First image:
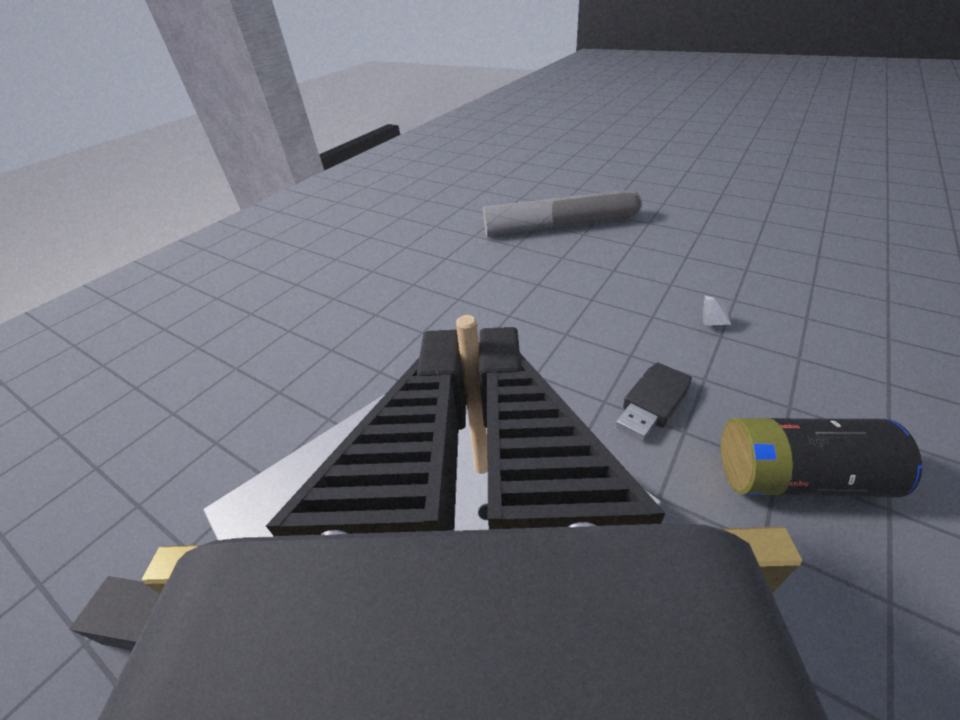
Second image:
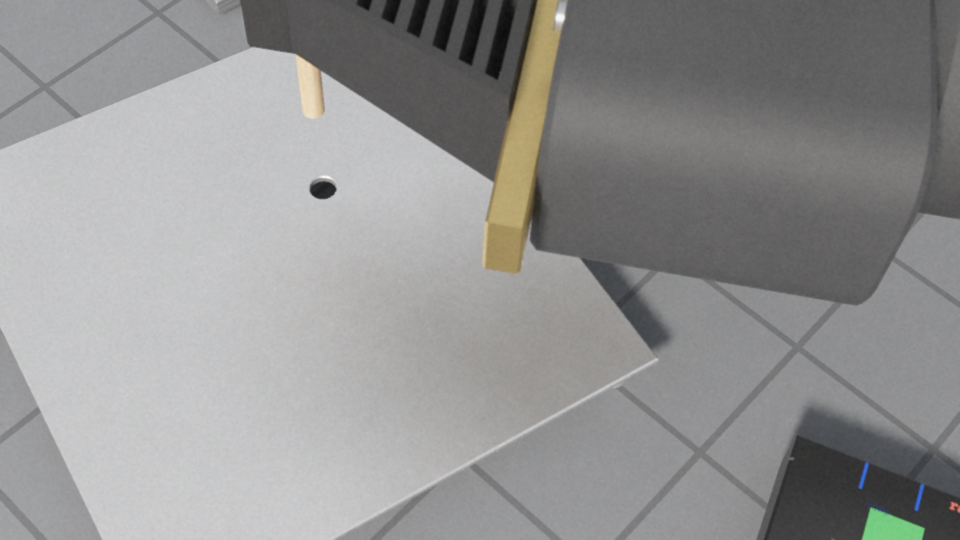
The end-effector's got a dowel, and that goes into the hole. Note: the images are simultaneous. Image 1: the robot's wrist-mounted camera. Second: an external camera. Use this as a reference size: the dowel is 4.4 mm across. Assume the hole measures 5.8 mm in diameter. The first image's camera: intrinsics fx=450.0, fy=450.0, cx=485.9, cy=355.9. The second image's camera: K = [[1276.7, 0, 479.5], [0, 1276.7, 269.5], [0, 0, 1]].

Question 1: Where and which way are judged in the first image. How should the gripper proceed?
It's lined up and straight, so push it straight in.
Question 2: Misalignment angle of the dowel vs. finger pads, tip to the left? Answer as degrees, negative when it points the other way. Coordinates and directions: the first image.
0
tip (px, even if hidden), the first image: [482, 468]
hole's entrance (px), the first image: [486, 511]
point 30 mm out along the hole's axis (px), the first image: [480, 459]
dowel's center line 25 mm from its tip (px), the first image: [476, 413]
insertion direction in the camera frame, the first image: [0.06, 0.73, 0.68]
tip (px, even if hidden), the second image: [313, 111]
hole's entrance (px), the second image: [323, 187]
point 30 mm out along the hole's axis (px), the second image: [313, 95]
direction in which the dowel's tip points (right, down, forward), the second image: [-0.03, 0.55, 0.83]
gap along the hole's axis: 24.7 mm
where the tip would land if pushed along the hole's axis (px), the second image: [321, 186]
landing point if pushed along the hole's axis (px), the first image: [487, 510]
